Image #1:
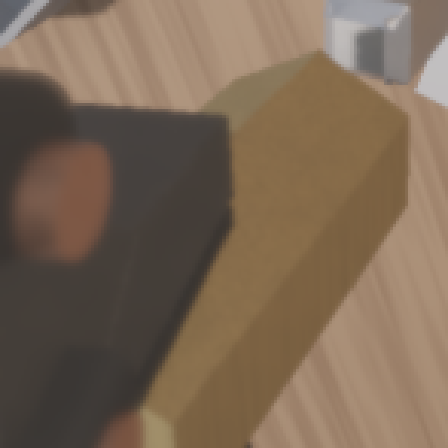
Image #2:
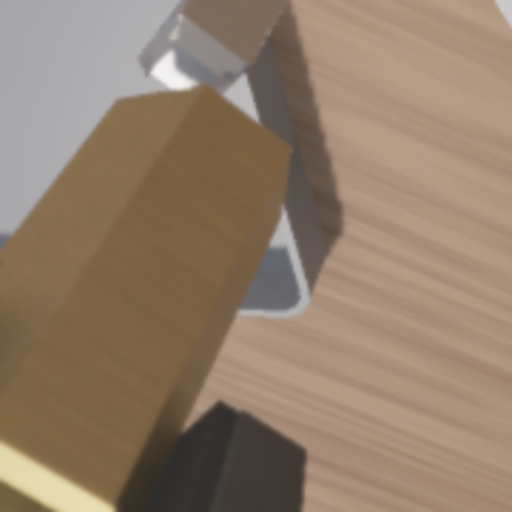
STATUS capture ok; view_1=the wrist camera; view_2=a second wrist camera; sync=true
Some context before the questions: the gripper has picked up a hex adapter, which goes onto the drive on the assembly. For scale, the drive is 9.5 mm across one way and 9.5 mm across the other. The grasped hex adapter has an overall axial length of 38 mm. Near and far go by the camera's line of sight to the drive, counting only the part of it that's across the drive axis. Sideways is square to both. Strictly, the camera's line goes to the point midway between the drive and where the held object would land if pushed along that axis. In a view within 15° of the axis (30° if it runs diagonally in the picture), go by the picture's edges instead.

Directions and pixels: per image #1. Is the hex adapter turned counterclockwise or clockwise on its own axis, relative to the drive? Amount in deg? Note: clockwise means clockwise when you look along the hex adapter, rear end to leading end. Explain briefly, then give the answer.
Across its leading end, its midline runs from (239, 121) to (410, 159)
Matched to the drive, that would run from (239, 121) to (410, 159)
So it's rolled about 0°
So: 0°

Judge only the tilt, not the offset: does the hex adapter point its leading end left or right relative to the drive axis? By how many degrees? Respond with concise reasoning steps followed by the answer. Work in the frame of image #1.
Leading end at (323, 140)
10 mm back along its center line: (271, 199)
If it were straight, that would be at (271, 200)
The difference has a component of 0.9 px left
At about 11.34 px/mm, that's 0.9 / 11.34 = 0.1 mm
Its rear end leans asin(0.1 / 10) = 1° that way, so its leading end points right
So: 1° right

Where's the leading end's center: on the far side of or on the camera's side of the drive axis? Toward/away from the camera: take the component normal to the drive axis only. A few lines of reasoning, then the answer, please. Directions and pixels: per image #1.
Image #1: leading end at (323, 140), drive at (359, 47)
Image #2: leading end at (203, 158), drive at (185, 74)
Let g be the gap along the axis, d the offset away from image #1's camera, and s the offset to the right in image #1
s ≈ 3.6 mm
In image #1 it looks 8.9 mm out along the axis: 0.62 g + 0.79 d - 0.02 s = 8.9
In image #2 it looks 6.1 mm across the axis (right is positive): 0.74 d + 0.67 s = 6.1
Solving: g = 8.1 mm, d = 5.0 mm
So: far side
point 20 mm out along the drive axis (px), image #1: (257, 154)
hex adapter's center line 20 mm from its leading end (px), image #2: (110, 311)
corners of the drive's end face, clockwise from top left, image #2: (173, 31), (233, 77), (196, 114), (137, 71)
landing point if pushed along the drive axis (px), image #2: (232, 108)
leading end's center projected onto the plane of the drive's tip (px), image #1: (360, 98)

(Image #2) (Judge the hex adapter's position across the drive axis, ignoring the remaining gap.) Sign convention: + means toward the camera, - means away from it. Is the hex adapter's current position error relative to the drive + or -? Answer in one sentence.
The error is -.
